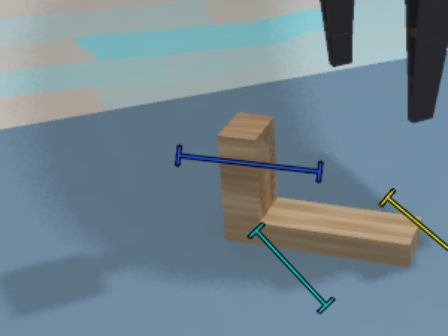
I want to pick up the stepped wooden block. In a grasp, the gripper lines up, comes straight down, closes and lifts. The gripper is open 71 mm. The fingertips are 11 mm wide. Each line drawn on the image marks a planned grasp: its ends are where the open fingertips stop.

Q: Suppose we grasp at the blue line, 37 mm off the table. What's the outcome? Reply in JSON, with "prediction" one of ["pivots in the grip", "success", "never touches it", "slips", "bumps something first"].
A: {"prediction": "success"}
